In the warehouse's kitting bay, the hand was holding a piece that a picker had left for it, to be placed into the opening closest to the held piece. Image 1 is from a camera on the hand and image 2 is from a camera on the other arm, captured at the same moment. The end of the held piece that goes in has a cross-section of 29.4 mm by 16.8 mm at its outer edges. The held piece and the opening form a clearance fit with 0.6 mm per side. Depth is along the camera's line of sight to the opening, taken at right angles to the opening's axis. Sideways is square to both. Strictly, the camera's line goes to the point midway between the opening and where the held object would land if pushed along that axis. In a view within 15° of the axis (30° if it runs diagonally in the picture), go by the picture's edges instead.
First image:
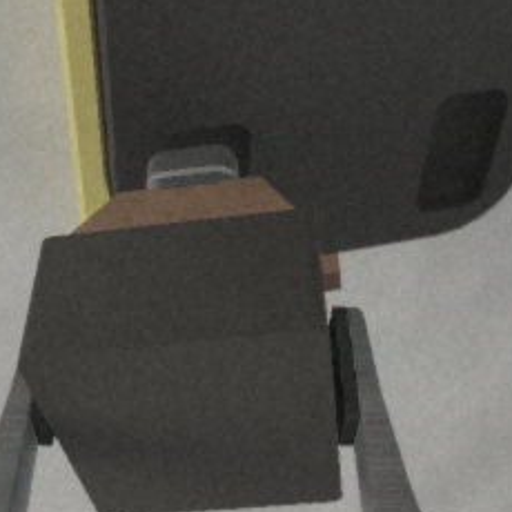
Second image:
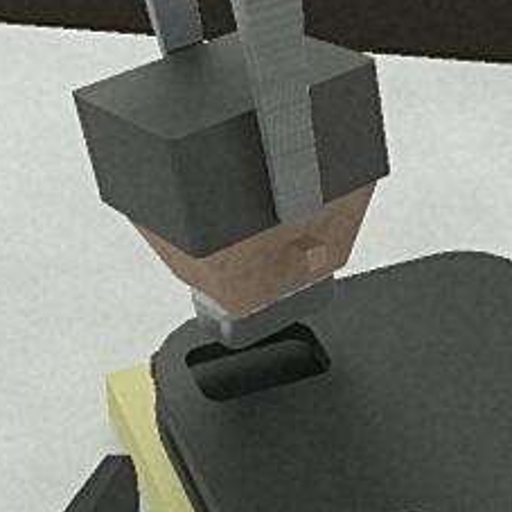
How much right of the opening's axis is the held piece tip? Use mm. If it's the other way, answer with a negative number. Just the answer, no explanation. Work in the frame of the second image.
1.9
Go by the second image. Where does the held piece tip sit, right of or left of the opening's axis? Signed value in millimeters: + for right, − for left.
1.9
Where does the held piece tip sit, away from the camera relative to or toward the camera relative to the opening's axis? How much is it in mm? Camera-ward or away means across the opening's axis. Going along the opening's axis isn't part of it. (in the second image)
Away, 5.2 mm
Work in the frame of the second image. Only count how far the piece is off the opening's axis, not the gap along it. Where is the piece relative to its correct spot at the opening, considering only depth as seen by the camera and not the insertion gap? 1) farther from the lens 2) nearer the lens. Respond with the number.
1
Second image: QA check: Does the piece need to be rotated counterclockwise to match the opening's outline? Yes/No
No
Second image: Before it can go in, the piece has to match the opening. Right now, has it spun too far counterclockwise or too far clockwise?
counterclockwise
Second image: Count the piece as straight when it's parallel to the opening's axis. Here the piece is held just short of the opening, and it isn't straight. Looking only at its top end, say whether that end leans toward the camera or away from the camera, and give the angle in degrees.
Away from the camera, 12°
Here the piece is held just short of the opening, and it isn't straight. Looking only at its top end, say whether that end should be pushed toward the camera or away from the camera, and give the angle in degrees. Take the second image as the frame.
Toward the camera, 12°
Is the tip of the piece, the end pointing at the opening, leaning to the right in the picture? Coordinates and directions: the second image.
Yes
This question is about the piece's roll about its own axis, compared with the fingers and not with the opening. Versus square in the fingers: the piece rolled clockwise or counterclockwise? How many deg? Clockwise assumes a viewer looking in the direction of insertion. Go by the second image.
Counterclockwise, 9 deg
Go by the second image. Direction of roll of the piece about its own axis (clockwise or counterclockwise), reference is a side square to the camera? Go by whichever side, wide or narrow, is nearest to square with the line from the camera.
Counterclockwise
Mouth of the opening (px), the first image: [208, 191]
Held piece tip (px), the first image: [202, 204]
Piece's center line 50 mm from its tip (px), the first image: [197, 414]
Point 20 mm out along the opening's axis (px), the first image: [236, 248]
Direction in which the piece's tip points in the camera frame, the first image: [0.00, -0.75, 0.66]
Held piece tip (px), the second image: [269, 313]
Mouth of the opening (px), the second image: [258, 360]
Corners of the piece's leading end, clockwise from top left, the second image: [197, 326], [300, 277], [340, 300], [234, 352]
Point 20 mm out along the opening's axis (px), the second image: [260, 292]
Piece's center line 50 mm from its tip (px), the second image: [224, 97]
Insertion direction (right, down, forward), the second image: [-0.07, 0.71, 0.70]
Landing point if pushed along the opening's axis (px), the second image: [267, 344]
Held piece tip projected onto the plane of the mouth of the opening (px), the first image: [189, 178]
